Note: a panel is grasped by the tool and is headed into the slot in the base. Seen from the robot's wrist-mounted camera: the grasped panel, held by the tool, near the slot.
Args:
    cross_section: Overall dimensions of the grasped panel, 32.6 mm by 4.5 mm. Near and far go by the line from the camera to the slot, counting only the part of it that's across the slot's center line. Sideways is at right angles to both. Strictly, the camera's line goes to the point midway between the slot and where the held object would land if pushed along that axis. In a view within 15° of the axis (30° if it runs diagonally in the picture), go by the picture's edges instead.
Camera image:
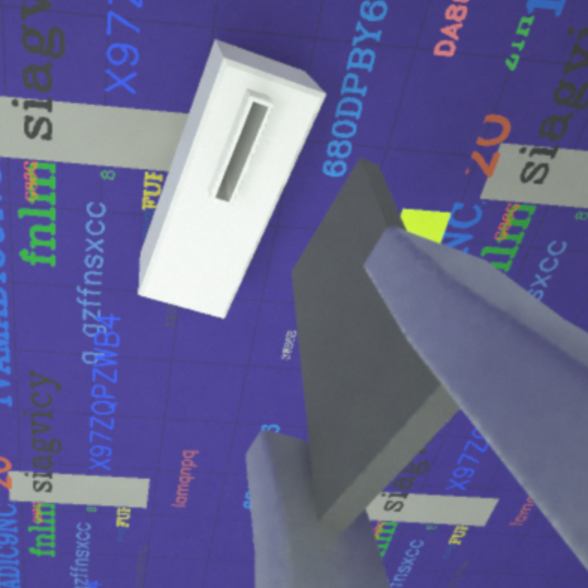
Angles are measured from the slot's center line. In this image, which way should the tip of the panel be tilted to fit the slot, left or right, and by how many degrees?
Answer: Left, 8 degrees
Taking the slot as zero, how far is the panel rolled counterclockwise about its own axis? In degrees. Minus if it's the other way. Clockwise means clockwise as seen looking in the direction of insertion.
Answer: -3
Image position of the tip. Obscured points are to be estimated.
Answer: (332, 220)
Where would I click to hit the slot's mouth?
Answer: (240, 154)
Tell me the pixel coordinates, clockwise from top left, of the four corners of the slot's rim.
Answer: (252, 101), (269, 106), (229, 202), (214, 198)
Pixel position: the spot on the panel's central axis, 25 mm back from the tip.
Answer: (345, 276)
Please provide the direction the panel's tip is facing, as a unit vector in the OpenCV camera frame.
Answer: [0.11, -0.56, 0.82]
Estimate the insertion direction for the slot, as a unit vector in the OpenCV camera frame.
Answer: [-0.01, -0.53, 0.85]
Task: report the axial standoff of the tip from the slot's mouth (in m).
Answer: 0.061
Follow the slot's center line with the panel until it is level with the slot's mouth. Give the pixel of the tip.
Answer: (286, 142)
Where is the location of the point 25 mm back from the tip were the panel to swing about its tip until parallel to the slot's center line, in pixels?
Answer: (361, 272)
